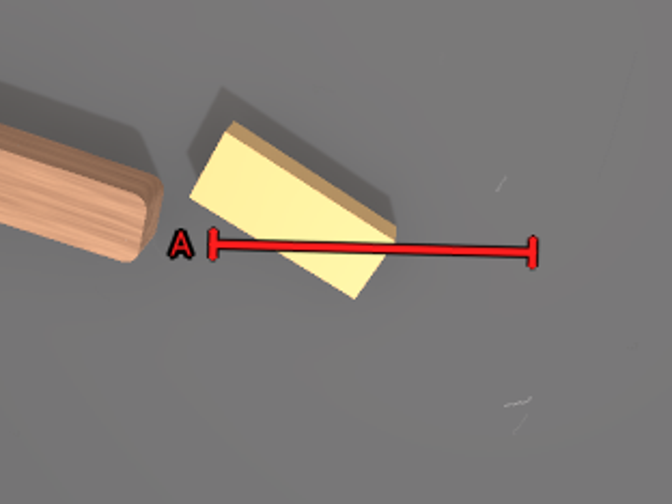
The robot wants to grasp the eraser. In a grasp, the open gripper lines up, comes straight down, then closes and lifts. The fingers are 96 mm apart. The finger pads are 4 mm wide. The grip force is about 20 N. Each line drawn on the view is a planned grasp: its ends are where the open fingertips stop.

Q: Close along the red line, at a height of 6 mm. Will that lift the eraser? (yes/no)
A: no
